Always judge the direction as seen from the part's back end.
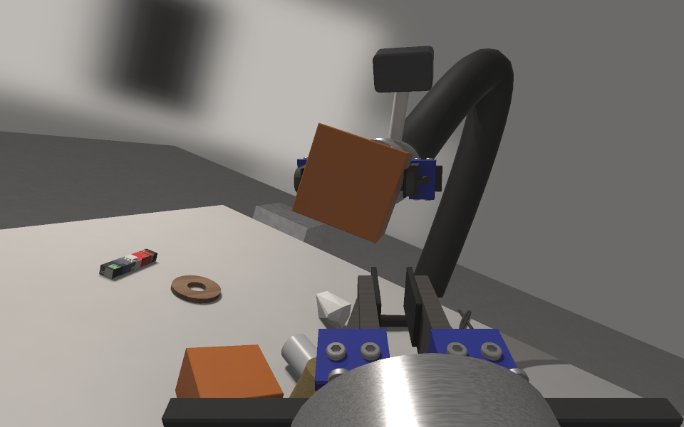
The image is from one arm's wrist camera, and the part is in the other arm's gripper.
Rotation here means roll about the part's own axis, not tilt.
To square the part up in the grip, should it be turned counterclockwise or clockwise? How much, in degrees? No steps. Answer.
18.2° clockwise
